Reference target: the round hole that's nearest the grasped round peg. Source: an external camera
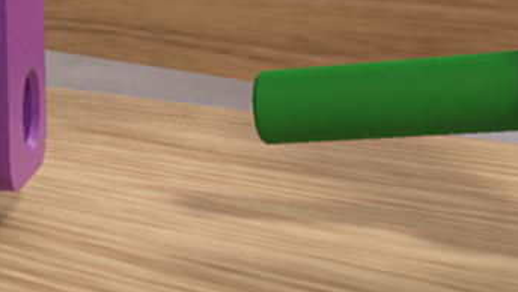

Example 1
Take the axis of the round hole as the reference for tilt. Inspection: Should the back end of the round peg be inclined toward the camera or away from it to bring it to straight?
The back end should be inclined 11.8° away from the camera.
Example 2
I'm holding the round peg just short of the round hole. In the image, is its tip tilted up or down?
Down
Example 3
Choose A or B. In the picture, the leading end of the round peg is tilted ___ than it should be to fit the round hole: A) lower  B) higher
A
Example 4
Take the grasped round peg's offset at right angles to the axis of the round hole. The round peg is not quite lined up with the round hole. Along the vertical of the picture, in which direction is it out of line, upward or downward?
Upward
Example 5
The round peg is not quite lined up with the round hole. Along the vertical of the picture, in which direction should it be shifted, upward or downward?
Downward
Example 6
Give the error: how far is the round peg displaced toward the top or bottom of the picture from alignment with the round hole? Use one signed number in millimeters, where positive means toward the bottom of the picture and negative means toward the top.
-1 mm
